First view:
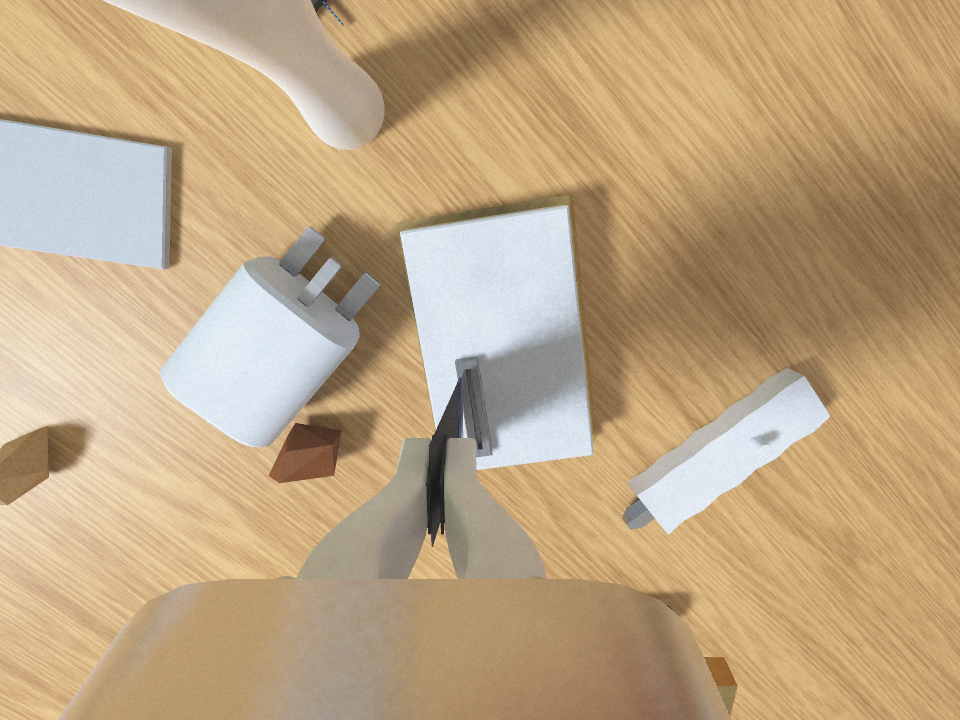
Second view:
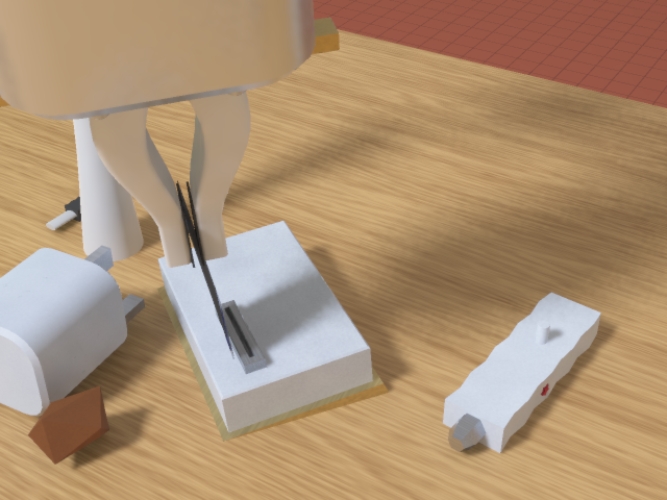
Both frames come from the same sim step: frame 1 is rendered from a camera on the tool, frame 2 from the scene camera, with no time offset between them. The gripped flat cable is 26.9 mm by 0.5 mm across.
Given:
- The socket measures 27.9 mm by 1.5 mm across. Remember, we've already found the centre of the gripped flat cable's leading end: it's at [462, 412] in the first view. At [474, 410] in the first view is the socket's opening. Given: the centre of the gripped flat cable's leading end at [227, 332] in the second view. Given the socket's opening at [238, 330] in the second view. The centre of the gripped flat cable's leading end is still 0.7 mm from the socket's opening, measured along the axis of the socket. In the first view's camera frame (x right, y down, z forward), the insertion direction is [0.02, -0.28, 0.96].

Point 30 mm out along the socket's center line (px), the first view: [472, 449]
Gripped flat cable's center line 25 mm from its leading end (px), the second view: [208, 277]
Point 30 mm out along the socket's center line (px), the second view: [225, 260]
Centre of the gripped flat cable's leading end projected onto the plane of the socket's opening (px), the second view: [227, 334]
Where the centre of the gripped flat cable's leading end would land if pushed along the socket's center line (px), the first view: [462, 411]
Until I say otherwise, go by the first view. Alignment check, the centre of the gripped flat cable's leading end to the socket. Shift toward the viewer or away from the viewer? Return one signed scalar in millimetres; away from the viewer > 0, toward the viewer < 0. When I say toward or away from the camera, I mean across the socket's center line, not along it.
-1
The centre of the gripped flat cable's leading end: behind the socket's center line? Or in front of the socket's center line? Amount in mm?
1 mm behind
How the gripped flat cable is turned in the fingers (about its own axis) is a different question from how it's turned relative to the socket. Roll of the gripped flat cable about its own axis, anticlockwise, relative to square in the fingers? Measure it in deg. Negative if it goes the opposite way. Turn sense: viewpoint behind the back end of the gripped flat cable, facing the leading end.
0
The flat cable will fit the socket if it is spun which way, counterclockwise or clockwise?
counterclockwise
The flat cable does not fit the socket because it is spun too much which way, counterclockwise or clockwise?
clockwise
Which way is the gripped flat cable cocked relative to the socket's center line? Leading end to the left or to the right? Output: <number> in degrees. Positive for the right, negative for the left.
6
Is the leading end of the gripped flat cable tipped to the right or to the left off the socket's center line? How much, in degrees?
6° right
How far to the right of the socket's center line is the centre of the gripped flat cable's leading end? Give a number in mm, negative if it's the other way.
-4
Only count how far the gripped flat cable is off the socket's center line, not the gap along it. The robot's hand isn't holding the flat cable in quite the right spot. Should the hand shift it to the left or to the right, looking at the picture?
It should shift it to the right.
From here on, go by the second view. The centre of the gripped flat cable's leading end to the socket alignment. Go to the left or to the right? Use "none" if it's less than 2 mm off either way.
Right
